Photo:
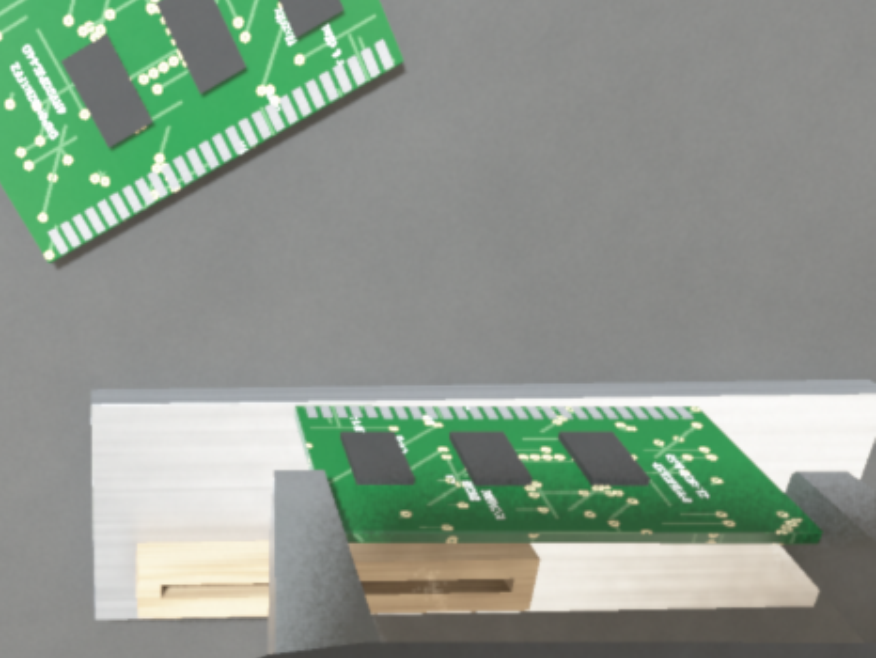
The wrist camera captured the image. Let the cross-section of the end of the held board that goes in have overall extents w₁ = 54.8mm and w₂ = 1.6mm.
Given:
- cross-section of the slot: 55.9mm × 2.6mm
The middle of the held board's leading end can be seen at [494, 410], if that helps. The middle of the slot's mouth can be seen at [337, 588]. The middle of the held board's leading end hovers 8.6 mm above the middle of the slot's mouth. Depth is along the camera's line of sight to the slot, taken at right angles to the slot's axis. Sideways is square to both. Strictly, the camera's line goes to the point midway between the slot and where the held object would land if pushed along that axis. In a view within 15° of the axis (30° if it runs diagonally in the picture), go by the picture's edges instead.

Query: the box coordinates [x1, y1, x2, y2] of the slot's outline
[160, 578, 514, 599]

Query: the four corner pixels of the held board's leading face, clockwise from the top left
[300, 404], [691, 405], [688, 415], [299, 415]

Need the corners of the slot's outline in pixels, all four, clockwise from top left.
[161, 584], [514, 578], [511, 592], [160, 599]

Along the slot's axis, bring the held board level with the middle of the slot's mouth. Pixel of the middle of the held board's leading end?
[475, 385]

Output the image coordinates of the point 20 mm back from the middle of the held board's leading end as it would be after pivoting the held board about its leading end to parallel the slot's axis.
[546, 478]

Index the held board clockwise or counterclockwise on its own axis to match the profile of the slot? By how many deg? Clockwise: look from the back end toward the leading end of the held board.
0°

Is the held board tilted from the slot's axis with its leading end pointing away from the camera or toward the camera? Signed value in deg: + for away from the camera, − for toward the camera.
0

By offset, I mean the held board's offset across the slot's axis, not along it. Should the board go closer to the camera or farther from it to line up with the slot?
Farther

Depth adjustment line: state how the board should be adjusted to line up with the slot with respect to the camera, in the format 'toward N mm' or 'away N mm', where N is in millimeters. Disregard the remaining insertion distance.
away 21.4 mm
